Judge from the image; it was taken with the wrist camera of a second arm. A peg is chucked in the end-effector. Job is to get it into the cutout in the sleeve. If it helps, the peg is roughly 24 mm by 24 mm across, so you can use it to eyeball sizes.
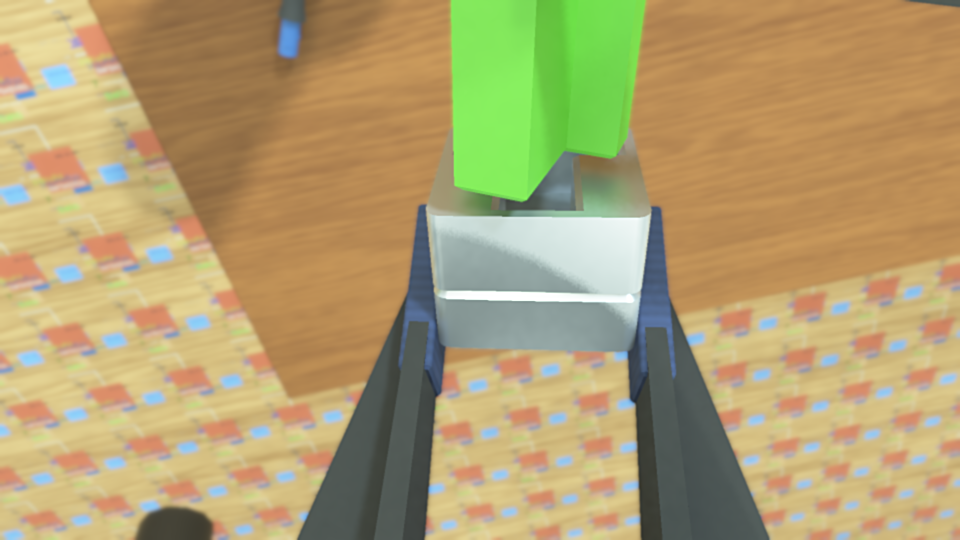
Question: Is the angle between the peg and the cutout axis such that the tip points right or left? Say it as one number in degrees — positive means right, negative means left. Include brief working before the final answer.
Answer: Tip at (522, 161)
20 mm back along its center line: (528, 11)
If it were straight, that would be at (521, 12)
The difference has a component of 6.6 px right
At about 8.19 px/mm, that's 6.6 / 8.19 = 0.8 mm
Its tail end leans asin(0.8 / 20) = 2° that way, so its tip points left
=> -2
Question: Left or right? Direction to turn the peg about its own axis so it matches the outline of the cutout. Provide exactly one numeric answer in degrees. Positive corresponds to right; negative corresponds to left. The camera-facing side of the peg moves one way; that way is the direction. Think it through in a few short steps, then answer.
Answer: Across its tip, its midline runs from (449, 148) to (600, 175)
Matched to the cutout, that would run from (442, 158) to (602, 164)
So it's rolled about 18° left
=> 18
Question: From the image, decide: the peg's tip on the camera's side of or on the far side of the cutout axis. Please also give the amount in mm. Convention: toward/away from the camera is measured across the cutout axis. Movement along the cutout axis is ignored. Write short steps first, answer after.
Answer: Tip at (522, 161), cutout at (538, 165)
Gap along the axis ≈ 3.6 mm
Pushed straight in, it lands at (522, 184)
Its miss has a component of 18.6 px towards the camera
Scale that way ≈ 3.16 px/mm
Offset = 18.6 / 3.16 = 5.9 mm
=> camera's side, 5.9 mm
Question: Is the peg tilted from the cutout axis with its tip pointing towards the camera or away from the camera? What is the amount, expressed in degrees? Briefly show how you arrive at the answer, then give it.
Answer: If it were straight, the peg would be seen about 64° from end-on
It's seen about 65° from end-on
Its tail end leans 65 - 64 = 1° away from the camera, so its tip points towards the camera
=> towards, 1 degree
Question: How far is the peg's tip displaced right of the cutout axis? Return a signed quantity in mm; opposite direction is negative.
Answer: -2.3
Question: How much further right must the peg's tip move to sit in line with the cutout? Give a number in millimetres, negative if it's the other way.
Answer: 2.3
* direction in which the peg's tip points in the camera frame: [0.00, 0.83, 0.56]
